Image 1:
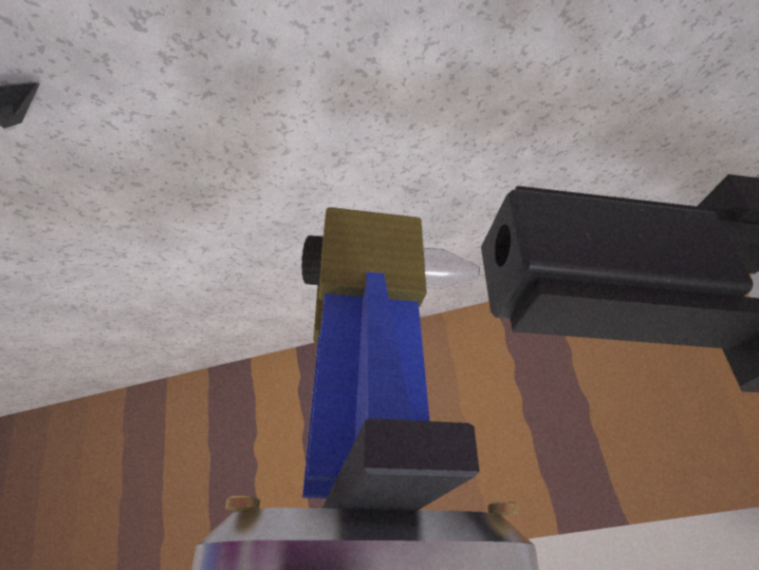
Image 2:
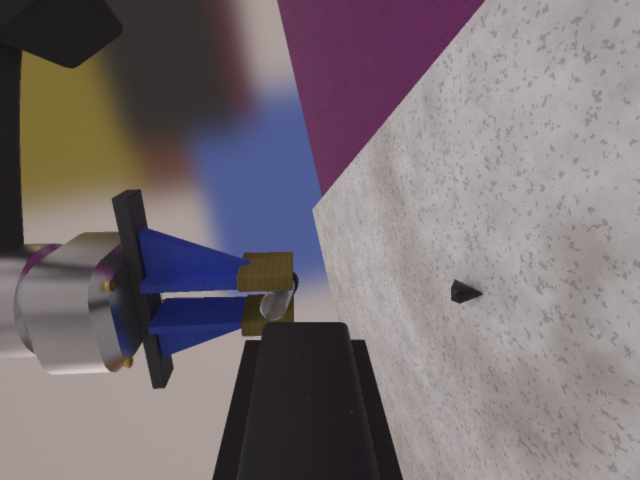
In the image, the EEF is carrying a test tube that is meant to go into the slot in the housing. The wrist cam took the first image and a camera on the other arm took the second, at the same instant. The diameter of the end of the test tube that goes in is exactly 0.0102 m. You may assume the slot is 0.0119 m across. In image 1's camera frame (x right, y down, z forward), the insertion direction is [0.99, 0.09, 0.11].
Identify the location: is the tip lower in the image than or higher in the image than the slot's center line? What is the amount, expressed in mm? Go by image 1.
lower, 7.4 mm

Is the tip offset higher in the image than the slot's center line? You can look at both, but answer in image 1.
no

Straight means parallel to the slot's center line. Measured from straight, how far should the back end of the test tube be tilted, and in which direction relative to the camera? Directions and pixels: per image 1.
11°, toward the camera

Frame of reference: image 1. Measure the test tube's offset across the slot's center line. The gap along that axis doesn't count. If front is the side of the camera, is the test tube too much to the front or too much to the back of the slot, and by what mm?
Too much to the front, 12.9 mm.

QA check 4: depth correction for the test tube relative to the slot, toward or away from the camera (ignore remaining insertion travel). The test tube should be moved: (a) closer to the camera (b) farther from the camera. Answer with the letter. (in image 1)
b
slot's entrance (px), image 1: (502, 245)
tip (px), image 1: (479, 271)
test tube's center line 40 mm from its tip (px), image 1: (322, 260)
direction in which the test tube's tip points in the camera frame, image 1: [0.99, 0.07, -0.09]
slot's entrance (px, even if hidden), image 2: (307, 346)
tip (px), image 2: (268, 317)
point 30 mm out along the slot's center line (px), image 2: (306, 301)
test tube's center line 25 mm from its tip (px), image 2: (279, 294)
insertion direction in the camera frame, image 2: [0.05, 0.34, -0.94]
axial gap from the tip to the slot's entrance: 9.9 mm
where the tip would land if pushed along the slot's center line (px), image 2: (265, 333)
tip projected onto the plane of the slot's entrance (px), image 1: (517, 275)
